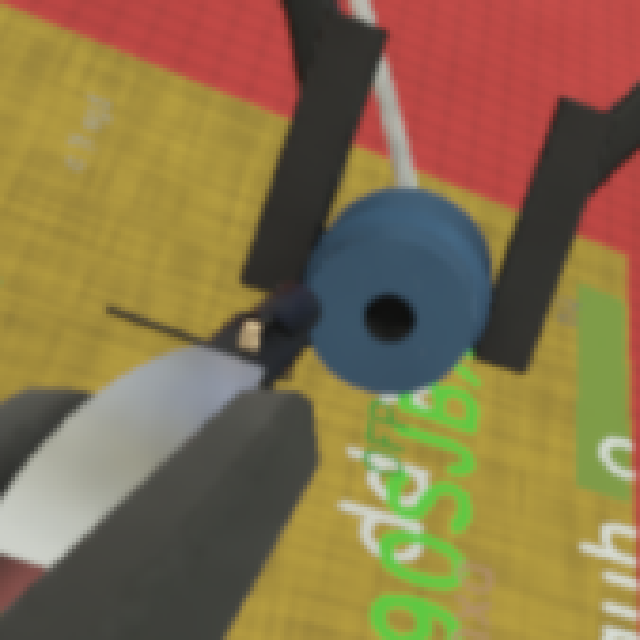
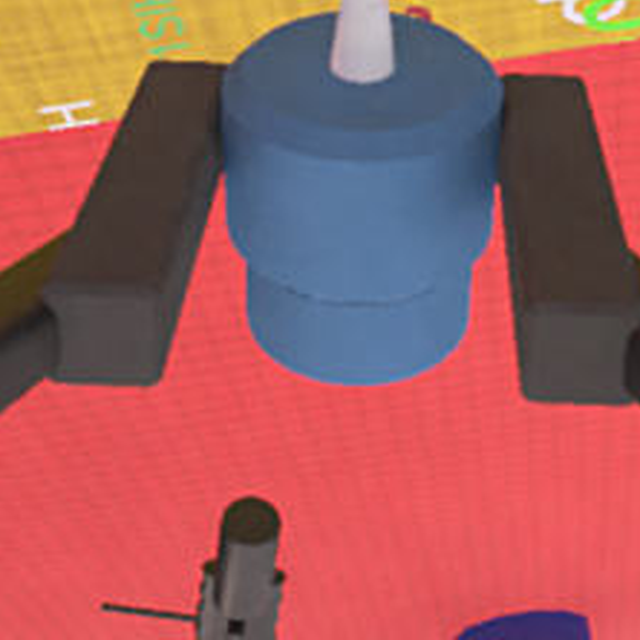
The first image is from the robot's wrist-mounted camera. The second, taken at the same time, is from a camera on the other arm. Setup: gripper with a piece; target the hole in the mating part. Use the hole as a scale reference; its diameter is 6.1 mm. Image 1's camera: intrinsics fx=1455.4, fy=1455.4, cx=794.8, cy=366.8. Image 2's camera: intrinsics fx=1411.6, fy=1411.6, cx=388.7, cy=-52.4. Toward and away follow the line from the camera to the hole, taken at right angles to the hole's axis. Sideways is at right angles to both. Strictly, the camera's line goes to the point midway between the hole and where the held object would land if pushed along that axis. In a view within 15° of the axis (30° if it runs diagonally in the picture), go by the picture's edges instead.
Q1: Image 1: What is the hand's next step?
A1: Swing the piece's rear end 6 deg right and 5 deg toward the camera, pivoting on its tip. Shift the piece 9 mm right and 4 mm away from the camera. Then push it straight in.

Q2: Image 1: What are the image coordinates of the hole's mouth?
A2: (389, 318)

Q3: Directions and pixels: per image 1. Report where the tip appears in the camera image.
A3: (295, 307)

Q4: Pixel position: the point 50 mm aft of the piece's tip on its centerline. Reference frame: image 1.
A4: (77, 526)

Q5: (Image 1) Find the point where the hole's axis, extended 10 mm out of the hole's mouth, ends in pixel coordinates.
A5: (380, 344)

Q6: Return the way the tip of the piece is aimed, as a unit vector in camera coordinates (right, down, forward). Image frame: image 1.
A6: [-0.02, -0.34, 0.94]

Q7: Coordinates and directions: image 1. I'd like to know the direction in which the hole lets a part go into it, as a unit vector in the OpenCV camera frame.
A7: [-0.16, -0.32, 0.93]

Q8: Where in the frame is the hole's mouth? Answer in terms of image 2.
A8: (358, 307)

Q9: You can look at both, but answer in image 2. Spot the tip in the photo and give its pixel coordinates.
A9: (251, 520)

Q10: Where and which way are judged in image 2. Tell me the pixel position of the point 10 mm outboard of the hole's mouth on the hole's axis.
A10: (356, 396)

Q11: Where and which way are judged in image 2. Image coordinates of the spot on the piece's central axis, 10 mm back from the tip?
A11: (241, 591)

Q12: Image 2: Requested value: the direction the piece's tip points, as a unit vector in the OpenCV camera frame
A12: [0.14, -0.86, -0.49]

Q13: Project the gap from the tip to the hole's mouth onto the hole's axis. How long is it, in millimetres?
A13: 21 mm

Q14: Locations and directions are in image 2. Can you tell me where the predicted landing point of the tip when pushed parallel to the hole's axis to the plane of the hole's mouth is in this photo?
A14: (247, 339)

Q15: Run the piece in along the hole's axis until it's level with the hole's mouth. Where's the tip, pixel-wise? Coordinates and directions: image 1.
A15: (324, 257)
